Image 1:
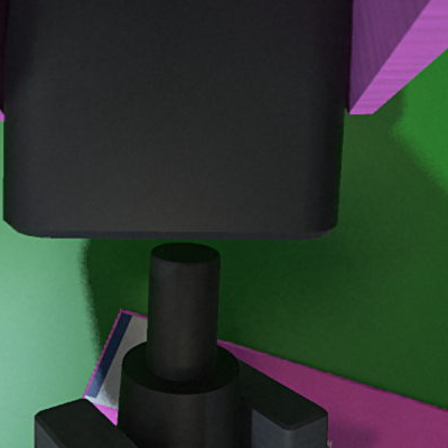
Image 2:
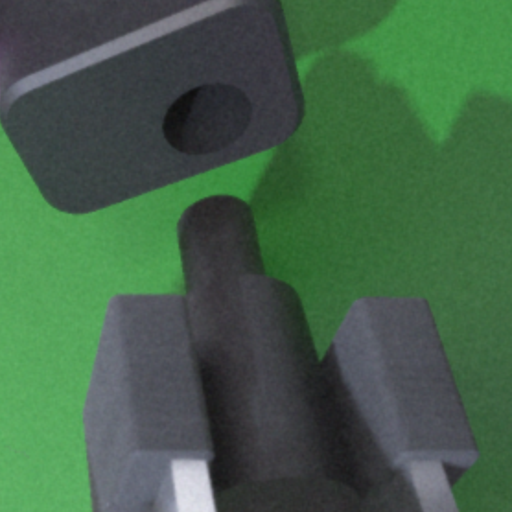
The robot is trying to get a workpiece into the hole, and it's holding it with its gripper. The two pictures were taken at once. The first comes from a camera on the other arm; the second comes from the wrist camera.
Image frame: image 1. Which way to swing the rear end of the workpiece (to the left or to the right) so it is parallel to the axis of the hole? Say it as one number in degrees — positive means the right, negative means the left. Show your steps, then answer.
Tip at [185, 252]
20 mm back along its center line: [180, 379]
If it were straight, that would be at [180, 379]
The difference has a component of 0.0 px to the right
At about 6.51 px/mm, that's 0.0 / 6.51 = 0.0 mm
Its rear end leans asin(0.0 / 20) = 0° that way
=> 0
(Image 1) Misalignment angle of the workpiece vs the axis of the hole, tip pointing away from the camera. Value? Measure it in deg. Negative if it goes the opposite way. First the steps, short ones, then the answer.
Tip at [185, 252]
20 mm back along its center line: [180, 379]
If it were straight, that would be at [180, 379]
The difference has a component of 0.0 px further from the camera
At about 3.34 px/mm, that's 0.0 / 3.34 = 0.0 mm
Its rear end leans asin(0.0 / 20) = 0° that way
=> 0
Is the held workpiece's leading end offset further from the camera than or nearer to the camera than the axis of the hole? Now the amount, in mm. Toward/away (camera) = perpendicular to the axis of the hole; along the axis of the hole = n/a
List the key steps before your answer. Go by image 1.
Image 1: tip at [185, 252], hole at [215, 206]
Image 2: tip at [214, 221], hole at [206, 120]
Let g be the gap along the axis, d the offset away from image 1's camera, and s the offset to the right in image 1
s ≈ -4.0 mm
In image 1 it looks 7.1 mm out along the axis: 0.97 g - 0.23 d - 0.01 s = 7.1
In image 2 it looks 13.3 mm out along the axis: 0.68 g + 0.71 d - 0.18 s = 13.3
Solving: g = 9.4 mm, d = 8.8 mm
=> further, 8.8 mm
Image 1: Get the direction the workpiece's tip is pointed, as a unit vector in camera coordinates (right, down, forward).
[0.04, -0.99, -0.10]
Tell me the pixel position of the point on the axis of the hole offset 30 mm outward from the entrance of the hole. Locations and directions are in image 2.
[239, 292]
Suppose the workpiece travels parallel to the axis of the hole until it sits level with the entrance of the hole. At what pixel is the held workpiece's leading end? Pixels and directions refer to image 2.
[205, 173]
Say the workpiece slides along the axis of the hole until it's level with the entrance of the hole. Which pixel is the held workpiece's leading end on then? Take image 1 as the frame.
[187, 191]
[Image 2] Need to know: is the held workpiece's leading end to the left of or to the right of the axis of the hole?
left
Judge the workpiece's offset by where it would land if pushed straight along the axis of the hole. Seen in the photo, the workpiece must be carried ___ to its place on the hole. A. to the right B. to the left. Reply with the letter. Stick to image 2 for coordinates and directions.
A
